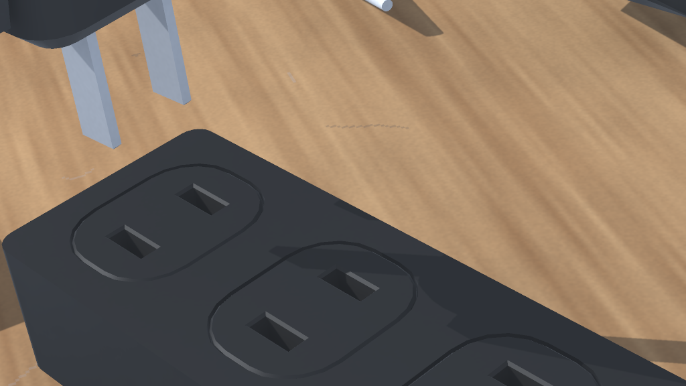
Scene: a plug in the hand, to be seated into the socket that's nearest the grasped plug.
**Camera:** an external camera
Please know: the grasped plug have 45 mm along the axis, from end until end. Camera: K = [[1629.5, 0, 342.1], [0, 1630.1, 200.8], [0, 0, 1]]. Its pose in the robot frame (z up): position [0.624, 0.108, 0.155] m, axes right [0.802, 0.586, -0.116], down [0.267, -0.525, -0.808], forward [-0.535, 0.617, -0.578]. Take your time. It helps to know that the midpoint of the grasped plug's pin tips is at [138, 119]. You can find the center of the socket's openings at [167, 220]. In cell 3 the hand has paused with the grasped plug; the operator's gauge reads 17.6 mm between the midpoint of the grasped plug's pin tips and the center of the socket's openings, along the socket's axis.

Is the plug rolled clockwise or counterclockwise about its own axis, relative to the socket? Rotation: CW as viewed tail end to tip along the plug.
counterclockwise
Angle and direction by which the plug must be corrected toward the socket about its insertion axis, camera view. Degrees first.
3.7° clockwise
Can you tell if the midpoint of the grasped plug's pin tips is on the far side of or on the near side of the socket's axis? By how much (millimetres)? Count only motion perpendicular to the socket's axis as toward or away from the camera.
near side, 0.5 mm
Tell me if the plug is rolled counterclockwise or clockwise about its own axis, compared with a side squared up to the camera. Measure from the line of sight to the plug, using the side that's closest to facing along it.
counterclockwise
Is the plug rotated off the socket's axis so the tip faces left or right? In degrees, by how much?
0.0°
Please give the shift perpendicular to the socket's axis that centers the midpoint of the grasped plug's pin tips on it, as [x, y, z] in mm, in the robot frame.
[0.2, 1.0, 0.0]
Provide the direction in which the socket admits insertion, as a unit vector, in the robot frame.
[0.00, 0.00, -1.00]
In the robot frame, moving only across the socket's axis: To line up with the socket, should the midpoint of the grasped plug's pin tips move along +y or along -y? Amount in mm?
+y, 1.0 mm
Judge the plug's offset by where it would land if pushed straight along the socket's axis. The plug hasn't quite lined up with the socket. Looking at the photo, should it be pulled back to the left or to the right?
It should be pulled back to the right.
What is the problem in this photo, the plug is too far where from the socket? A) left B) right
A
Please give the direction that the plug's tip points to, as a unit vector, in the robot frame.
[0.00, 0.00, -1.00]
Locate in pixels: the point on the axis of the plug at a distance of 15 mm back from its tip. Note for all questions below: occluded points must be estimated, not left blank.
[116, 22]
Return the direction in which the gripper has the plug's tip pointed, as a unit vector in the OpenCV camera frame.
[0.12, 0.81, 0.58]
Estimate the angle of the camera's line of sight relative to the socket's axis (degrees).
55.2°
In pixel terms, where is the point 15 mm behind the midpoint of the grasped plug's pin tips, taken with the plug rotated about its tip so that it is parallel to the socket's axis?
[116, 22]
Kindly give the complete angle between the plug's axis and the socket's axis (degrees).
0.0°
